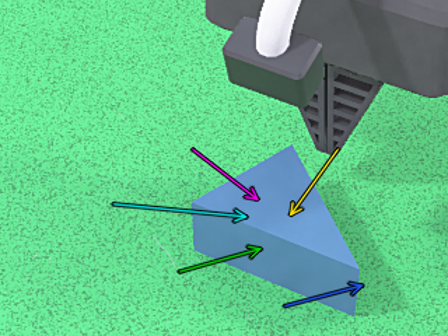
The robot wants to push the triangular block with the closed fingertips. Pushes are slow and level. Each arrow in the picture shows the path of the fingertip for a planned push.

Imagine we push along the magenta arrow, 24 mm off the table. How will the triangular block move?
It slides along with almost no turn.
